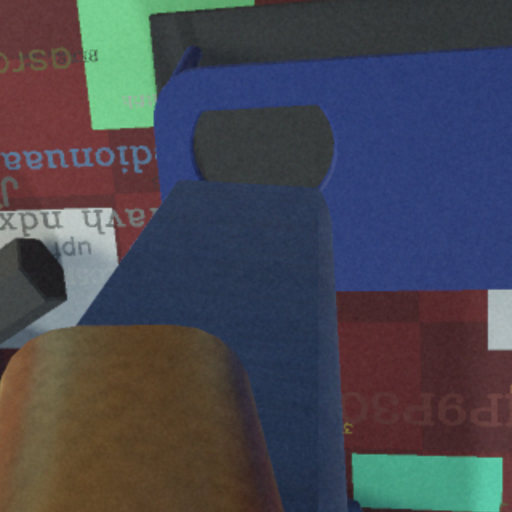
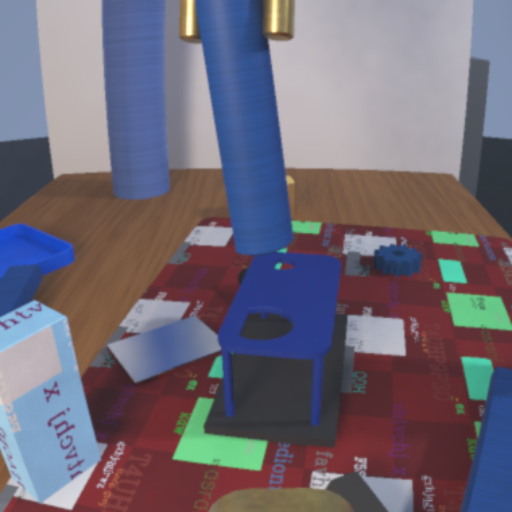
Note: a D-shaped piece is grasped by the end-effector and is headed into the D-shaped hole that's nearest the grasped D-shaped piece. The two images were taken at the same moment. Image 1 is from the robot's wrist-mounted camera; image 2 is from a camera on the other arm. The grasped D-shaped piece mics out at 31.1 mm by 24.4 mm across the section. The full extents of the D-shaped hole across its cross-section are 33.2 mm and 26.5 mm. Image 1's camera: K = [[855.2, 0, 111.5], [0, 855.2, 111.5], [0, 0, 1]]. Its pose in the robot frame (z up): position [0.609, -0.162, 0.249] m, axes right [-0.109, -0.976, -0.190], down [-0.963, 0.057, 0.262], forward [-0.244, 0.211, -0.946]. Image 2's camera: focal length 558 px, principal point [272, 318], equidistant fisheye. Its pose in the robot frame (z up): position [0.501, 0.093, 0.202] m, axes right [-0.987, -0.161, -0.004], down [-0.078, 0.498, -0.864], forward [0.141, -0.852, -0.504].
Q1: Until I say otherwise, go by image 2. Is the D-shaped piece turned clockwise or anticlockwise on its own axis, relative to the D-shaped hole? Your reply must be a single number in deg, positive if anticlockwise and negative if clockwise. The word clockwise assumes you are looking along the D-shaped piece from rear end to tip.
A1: -5
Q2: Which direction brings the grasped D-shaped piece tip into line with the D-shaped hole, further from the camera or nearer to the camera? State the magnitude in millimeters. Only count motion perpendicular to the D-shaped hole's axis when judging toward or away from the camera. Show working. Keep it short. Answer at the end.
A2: Image 2: tip at [261, 242], D-shaped hole at [261, 322]
Image 1: tip at [246, 228], D-shaped hole at [262, 149]
Let g be the gap along the axis, d the offset away from image 2's camera, and s the offset to the right in image 2
s ≈ 0.5 mm
In image 2 it looks 38.3 mm out along the axis: 0.86 g + 0.51 d = 38.3
In image 1 it looks -1.8 mm across the axis (right is positive): 0.95 d + 0.32 s = -1.8
Solving: g = 45.8 mm, d = -2.1 mm
So: 2.1 mm further
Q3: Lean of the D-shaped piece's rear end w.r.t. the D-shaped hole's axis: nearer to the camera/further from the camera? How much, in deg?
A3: 1° nearer
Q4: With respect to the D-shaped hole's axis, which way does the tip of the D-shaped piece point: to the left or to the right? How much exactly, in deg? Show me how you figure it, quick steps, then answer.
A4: Tip at [261, 242]
50 mm back along its center line: [246, 142]
If it were straight, that would be at [260, 141]
The difference has a component of 13.6 px to the left
At about 2.23 px/mm, that's 13.6 / 2.23 = 6.1 mm
Its rear end leans asin(6.1 / 50) = 7° that way, so its tip points to the right
So: 7° right
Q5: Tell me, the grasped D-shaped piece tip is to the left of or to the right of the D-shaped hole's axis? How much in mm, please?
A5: 0.5 mm right
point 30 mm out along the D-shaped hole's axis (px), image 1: [259, 193]
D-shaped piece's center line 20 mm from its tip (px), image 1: [236, 262]
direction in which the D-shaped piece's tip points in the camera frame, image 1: [0.23, -0.15, 0.96]
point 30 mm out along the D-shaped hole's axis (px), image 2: [261, 270]
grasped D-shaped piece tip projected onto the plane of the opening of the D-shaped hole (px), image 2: [262, 324]
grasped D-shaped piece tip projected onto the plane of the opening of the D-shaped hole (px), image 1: [254, 153]
